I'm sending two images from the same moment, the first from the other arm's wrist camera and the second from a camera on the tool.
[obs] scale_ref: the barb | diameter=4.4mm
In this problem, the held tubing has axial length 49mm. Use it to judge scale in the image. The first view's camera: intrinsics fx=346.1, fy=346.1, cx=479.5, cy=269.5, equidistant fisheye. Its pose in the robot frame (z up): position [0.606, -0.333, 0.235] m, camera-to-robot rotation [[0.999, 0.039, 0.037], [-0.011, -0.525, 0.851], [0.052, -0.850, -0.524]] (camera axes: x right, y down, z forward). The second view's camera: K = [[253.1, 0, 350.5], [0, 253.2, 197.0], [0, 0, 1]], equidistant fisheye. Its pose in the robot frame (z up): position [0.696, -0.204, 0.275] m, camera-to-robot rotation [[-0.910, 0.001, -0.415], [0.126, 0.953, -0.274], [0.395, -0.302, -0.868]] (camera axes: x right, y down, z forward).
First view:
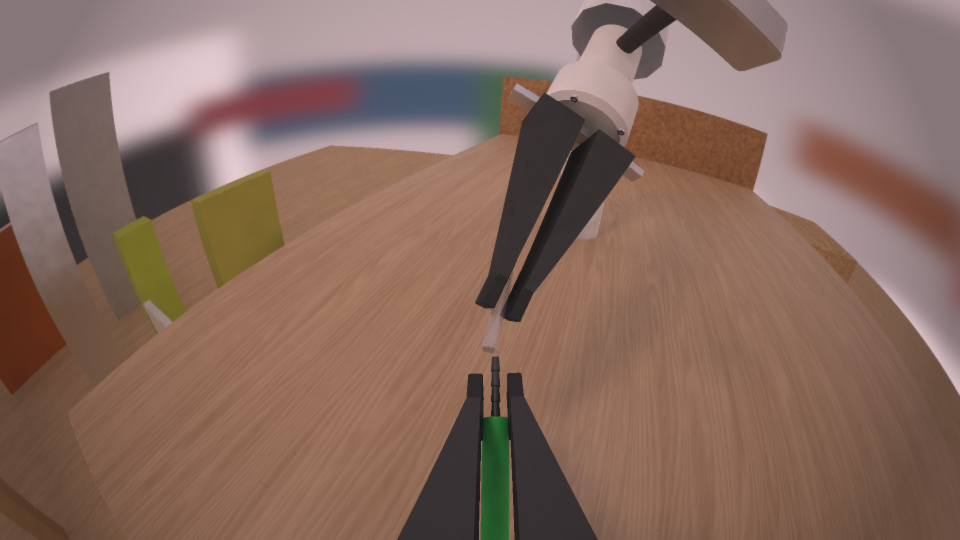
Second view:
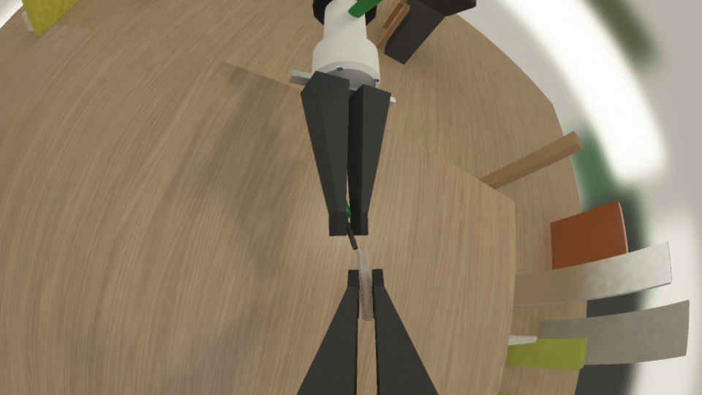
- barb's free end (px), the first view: (495, 357)
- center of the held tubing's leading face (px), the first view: (488, 350)
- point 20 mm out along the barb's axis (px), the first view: (495, 319)
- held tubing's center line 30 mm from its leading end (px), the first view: (500, 299)
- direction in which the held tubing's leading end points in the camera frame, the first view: [-0.22, 0.77, -0.60]
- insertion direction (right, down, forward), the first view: [-0.01, 0.84, -0.54]
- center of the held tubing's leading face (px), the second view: (361, 250)
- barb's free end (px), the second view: (355, 248)
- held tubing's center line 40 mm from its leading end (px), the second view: (367, 306)
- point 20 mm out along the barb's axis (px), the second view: (364, 273)
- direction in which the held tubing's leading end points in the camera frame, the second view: [-0.06, -0.77, 0.64]
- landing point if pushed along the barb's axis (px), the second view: (360, 246)
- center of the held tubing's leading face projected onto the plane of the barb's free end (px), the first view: (488, 356)
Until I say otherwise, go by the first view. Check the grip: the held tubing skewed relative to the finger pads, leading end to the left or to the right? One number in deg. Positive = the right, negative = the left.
4
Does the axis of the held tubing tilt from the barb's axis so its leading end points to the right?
no
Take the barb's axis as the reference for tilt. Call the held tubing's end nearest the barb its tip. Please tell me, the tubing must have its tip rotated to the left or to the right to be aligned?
To the right.
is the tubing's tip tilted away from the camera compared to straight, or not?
no
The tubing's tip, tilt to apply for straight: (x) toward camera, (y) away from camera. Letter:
y
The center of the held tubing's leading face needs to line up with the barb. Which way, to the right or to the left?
right
